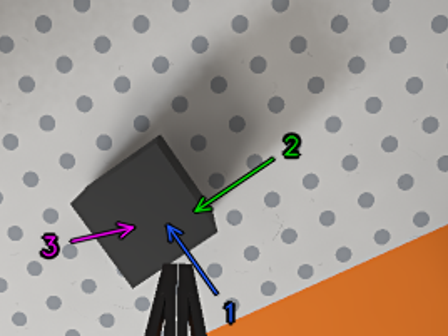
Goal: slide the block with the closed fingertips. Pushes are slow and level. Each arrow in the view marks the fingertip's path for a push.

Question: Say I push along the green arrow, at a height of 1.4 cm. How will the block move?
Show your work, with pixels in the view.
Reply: The push goes from (272, 159) to (195, 210).
In the view, it goes mostly left.
The center of mass is at (147, 206). Projected to the push's height, it's at (148, 202).
The push's line passes below the center of mass.
Pushing left, below the center of mass, turns it clockwise.
Answer: It slides, and turns clockwise by about 25° (seen from above).
